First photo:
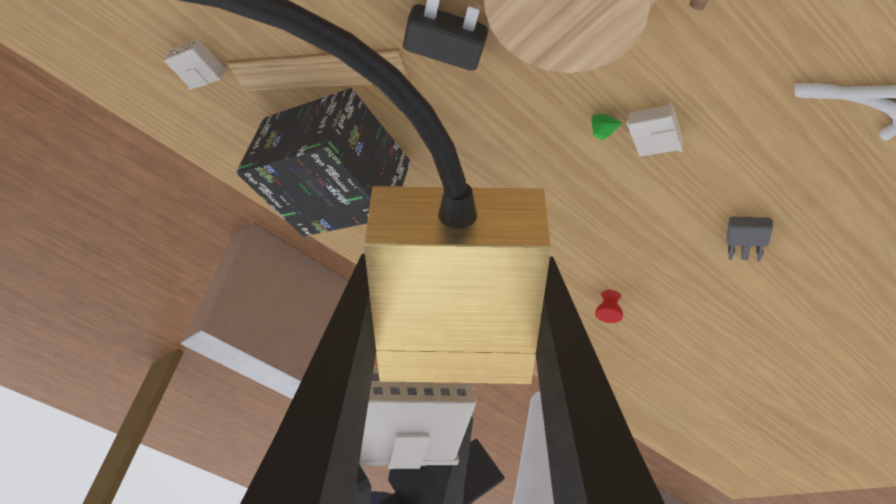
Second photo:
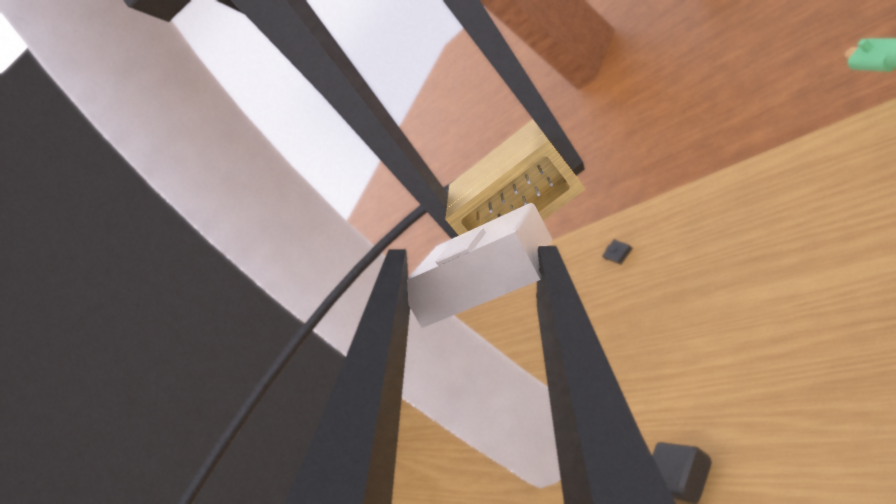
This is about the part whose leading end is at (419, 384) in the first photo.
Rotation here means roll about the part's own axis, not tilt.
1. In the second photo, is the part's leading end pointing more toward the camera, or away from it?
away
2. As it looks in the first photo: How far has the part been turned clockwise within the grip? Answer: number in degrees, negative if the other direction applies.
28
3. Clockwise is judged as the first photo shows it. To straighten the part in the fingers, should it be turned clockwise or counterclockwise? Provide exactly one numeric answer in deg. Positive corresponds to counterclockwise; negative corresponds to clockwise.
28
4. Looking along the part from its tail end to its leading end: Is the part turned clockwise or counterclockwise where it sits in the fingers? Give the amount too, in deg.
28° counterclockwise
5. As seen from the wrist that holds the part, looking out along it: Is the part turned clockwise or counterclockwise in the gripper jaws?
counterclockwise
